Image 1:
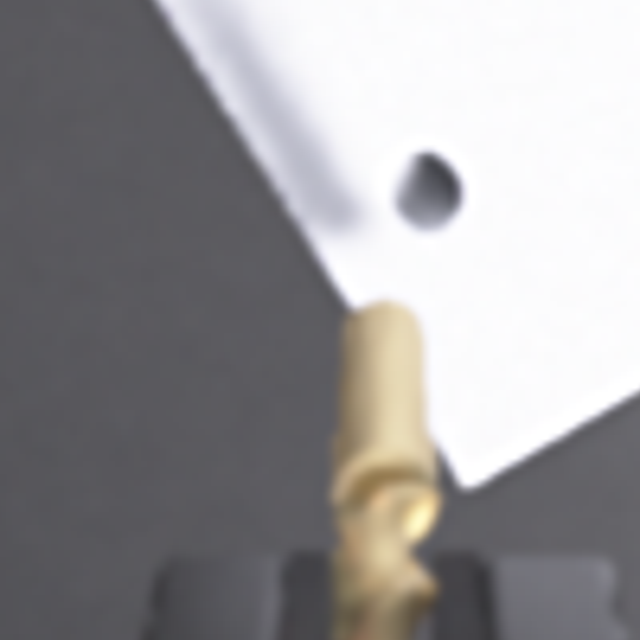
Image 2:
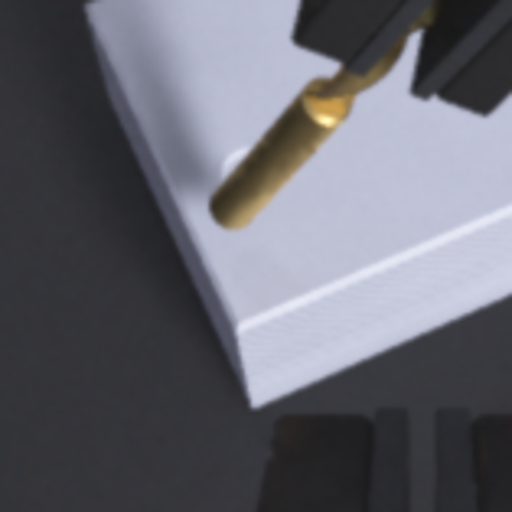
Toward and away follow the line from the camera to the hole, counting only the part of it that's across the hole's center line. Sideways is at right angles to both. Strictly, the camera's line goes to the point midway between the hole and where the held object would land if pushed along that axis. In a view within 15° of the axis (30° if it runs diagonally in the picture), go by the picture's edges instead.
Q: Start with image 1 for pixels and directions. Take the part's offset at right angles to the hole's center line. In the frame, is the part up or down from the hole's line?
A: It's down from the line in the frame.
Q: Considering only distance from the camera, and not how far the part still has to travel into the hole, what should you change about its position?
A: Move it closer to the camera
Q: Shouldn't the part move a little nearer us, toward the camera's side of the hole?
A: Yes
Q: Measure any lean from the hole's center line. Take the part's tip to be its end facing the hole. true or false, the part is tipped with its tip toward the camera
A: false
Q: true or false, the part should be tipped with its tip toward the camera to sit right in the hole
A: true
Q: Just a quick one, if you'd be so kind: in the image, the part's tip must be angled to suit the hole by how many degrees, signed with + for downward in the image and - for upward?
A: +12.5°
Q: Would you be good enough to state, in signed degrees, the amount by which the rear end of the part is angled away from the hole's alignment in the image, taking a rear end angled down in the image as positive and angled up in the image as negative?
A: +12.5°
